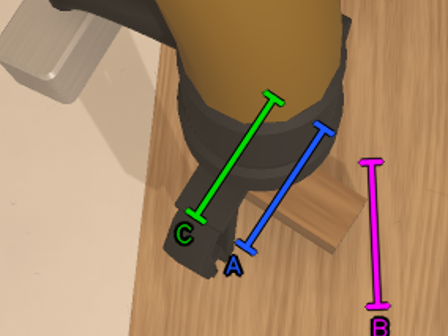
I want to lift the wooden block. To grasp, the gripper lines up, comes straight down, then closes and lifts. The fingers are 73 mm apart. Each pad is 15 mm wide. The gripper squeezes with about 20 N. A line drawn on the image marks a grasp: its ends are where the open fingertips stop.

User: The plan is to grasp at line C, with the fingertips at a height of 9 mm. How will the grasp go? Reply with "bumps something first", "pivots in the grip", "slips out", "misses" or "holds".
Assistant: misses
